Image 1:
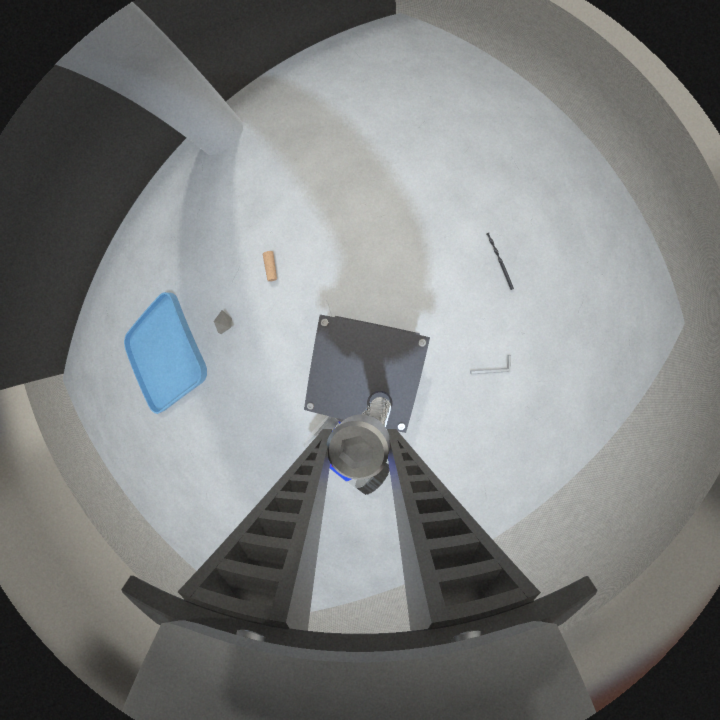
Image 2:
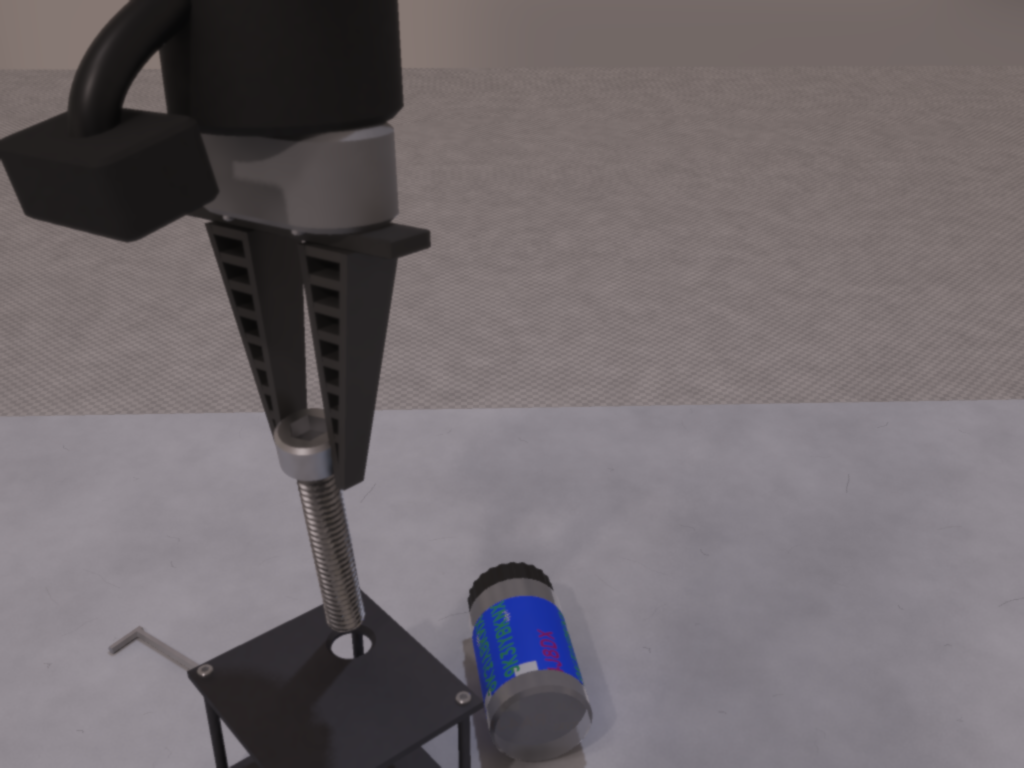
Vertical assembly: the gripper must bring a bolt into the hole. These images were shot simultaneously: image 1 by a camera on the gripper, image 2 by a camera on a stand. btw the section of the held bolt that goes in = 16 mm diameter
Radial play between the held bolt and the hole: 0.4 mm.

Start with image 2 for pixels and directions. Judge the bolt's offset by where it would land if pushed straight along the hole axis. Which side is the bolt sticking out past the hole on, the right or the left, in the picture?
left
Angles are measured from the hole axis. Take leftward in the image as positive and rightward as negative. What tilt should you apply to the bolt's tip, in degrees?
4°
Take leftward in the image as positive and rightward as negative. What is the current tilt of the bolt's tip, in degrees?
-4°
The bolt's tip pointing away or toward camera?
away
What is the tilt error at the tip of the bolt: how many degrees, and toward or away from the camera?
9° away from the camera
